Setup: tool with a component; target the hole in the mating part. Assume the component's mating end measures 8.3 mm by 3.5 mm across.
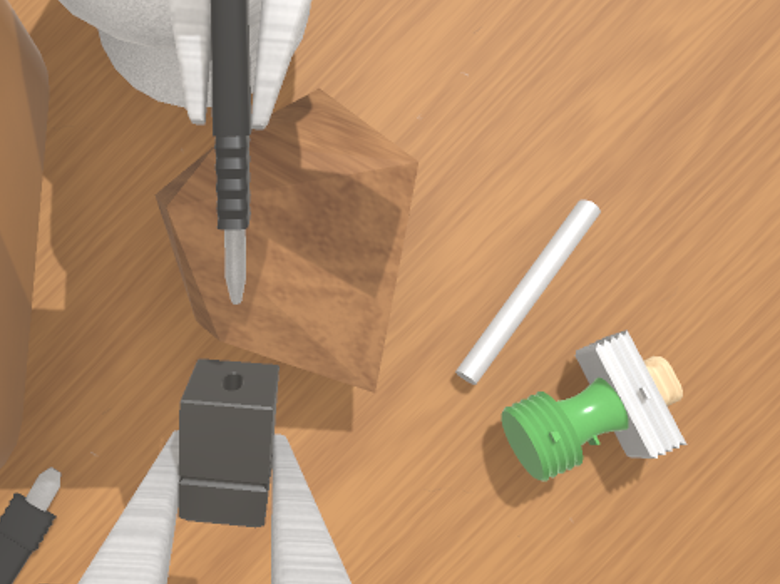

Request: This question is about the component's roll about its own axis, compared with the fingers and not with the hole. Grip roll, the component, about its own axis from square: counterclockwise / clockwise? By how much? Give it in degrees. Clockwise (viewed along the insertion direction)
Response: 0 deg

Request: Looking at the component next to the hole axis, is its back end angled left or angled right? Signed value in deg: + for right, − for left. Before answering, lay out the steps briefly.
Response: Tip at (236, 301)
30 mm back along its center line: (232, 115)
If it were straight, that would be at (245, 115)
The difference has a component of 12.9 px left
At about 6.38 px/mm, that's 12.9 / 6.38 = 2.0 mm
Its back end leans asin(2.0 / 30) = 4° that way, so its tip points right
Answer: -4

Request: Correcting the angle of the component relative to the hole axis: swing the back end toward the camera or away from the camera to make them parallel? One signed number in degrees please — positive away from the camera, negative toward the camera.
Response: -1

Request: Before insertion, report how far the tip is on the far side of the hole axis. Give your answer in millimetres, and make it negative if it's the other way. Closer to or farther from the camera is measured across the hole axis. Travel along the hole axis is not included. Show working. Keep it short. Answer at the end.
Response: Tip at (236, 301), hole at (232, 381)
Gap along the axis ≈ 15.0 mm
Pushed straight in, it lands at (232, 381)
Its miss has a component of 0.1 px away from the camera
Scale that way ≈ 2.11 px/mm
Offset = 0.1 / 2.11 = 0.0 mm
Answer: 0.0
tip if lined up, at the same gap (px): (236, 301)
